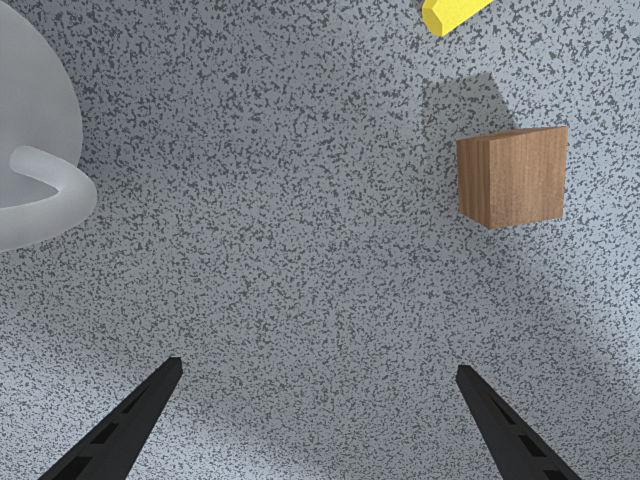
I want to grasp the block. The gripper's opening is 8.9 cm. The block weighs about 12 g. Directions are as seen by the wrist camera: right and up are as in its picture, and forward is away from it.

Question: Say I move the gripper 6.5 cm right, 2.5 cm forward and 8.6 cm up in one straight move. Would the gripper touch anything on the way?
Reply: Yes.

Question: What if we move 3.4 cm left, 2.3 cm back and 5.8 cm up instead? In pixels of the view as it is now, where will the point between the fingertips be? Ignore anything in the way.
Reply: (183, 174)

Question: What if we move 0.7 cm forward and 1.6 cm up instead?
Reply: (319, 313)

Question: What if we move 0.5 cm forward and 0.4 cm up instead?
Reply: (319, 351)
